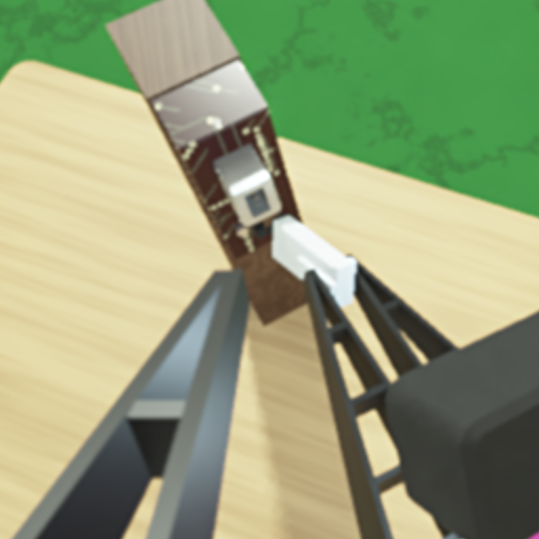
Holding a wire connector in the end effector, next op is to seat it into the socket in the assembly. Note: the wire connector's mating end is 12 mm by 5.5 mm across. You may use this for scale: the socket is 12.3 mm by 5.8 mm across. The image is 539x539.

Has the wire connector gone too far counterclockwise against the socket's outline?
No
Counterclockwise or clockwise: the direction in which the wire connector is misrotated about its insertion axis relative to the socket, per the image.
clockwise
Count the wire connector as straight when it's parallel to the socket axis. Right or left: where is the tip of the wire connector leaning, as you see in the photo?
left
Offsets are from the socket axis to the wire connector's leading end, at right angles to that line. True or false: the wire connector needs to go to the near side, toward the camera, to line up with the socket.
True
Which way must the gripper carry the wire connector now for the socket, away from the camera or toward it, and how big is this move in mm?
Toward the camera, 8.1 mm.
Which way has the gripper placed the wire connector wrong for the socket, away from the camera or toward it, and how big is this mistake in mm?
Away from the camera, 8.1 mm.
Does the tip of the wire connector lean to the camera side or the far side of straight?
It leans to the far side, by 13.4°.
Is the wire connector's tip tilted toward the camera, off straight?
No.
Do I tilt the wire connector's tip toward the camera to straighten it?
Yes.
